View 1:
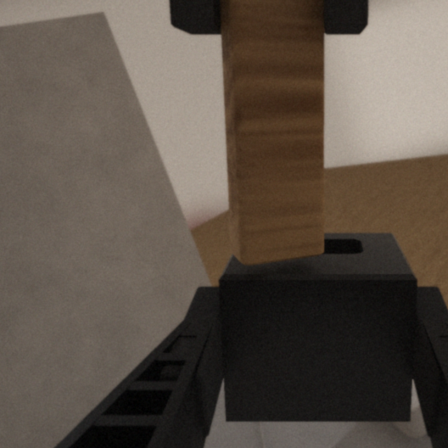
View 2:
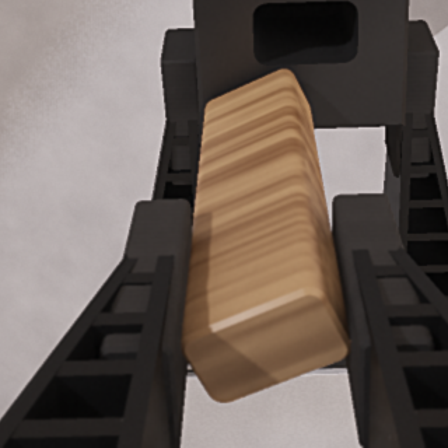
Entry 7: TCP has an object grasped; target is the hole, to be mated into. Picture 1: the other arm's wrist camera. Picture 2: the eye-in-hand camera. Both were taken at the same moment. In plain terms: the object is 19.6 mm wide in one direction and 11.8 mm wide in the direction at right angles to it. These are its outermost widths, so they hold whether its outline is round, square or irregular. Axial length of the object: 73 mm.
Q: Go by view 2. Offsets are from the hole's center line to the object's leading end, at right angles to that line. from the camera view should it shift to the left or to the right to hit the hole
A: to the right

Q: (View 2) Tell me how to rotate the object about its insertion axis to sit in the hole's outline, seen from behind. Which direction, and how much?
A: Clockwise, 24 degrees

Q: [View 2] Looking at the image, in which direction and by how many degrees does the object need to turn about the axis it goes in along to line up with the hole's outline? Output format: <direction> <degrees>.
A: clockwise 24

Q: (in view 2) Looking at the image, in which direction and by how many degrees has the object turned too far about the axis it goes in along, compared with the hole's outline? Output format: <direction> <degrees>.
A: counterclockwise 24

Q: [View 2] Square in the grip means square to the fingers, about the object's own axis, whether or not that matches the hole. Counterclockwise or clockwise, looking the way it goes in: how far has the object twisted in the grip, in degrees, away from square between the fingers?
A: counterclockwise, 24 degrees

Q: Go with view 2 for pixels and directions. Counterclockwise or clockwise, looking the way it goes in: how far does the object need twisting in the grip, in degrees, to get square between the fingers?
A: clockwise, 24 degrees

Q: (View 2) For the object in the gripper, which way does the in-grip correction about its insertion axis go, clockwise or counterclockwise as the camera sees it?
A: clockwise

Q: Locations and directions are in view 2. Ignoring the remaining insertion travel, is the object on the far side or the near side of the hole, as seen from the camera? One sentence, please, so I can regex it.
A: It is on the far side.
